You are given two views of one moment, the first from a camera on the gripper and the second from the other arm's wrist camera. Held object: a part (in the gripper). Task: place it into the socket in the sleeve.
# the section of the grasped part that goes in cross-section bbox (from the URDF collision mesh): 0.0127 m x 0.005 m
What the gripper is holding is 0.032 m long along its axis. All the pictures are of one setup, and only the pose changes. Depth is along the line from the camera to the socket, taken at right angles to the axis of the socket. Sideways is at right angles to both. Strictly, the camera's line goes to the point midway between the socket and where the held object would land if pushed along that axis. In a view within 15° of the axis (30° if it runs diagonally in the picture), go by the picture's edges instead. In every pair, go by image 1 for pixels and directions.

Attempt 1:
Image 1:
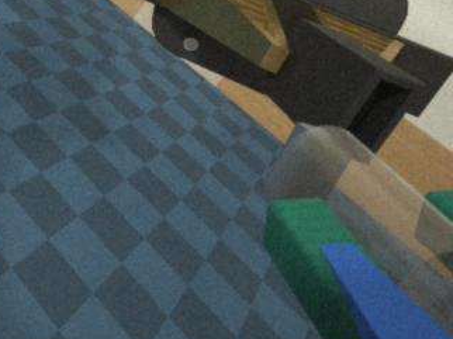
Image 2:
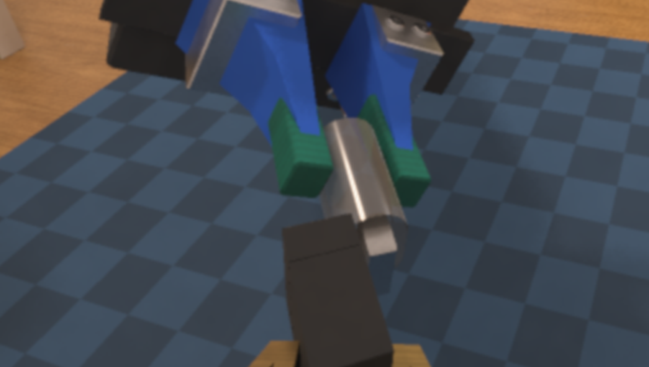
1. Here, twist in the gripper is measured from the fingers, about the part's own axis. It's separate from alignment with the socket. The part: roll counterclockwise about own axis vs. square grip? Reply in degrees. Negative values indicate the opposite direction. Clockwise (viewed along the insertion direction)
-20

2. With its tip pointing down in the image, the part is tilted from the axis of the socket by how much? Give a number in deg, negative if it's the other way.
0

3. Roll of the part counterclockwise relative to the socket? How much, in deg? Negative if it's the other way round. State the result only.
3

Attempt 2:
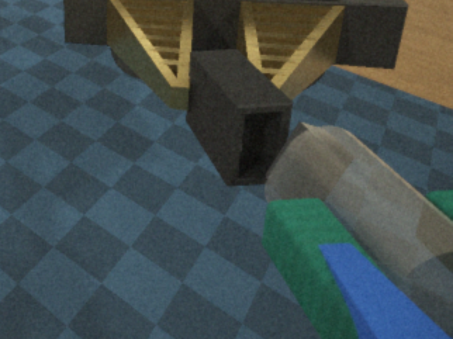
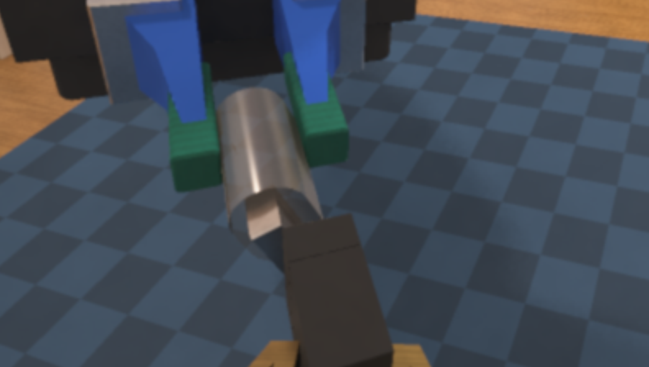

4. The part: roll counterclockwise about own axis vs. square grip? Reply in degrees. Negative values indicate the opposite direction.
-23

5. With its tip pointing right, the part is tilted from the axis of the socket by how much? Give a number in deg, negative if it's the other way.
0

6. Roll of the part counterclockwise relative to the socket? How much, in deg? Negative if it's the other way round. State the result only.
-23

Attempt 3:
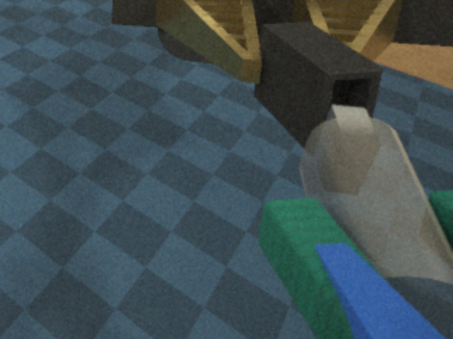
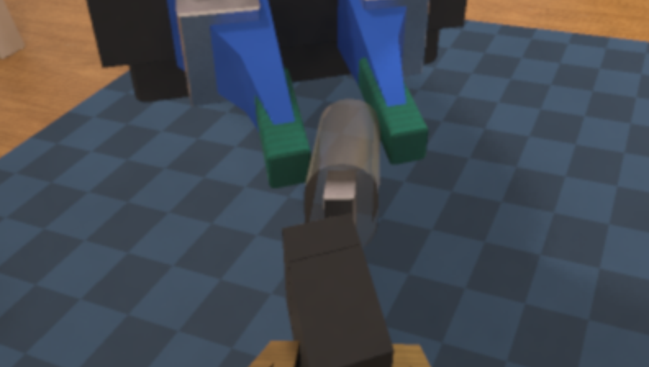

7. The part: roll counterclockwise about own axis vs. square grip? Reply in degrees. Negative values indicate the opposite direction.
2

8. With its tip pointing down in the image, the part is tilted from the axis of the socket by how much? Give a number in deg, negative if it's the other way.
-22

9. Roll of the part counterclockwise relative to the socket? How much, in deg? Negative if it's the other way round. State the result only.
0

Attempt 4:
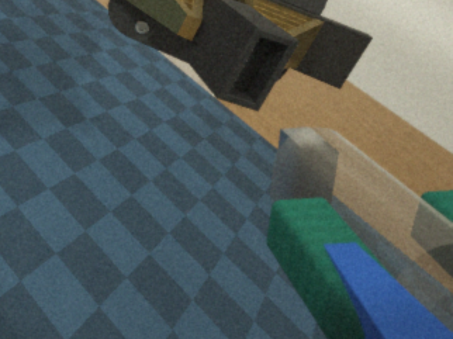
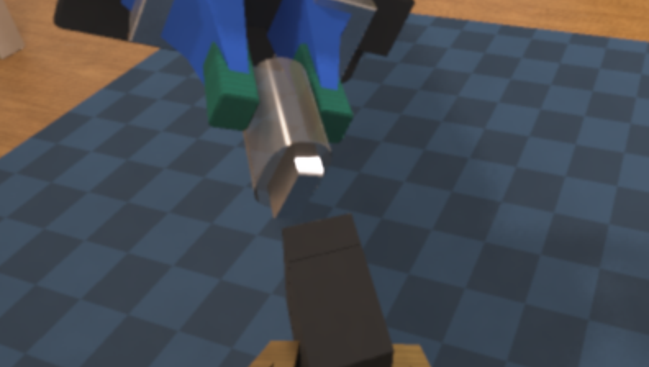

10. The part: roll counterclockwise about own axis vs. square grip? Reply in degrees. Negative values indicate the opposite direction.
0

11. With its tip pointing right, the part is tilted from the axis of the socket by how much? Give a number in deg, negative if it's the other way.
-3

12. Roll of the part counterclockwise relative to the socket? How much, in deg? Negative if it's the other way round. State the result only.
23
